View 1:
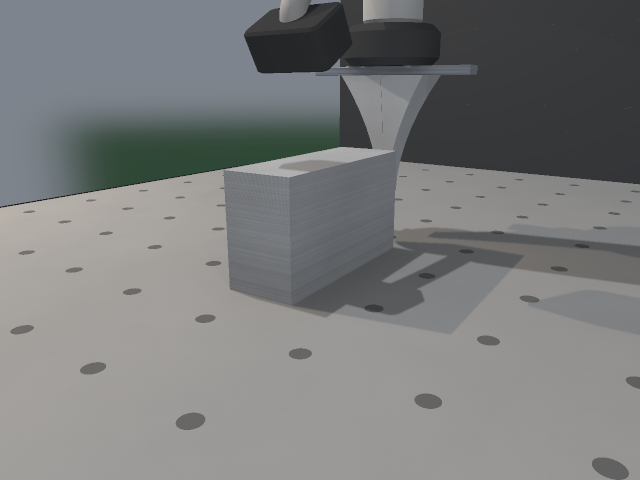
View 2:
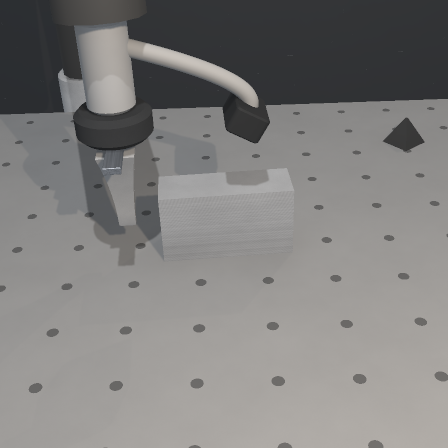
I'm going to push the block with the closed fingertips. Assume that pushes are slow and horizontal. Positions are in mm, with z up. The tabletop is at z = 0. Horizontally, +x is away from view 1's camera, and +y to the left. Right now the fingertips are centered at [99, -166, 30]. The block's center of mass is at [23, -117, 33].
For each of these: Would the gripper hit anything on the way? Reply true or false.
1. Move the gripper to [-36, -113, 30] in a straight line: true
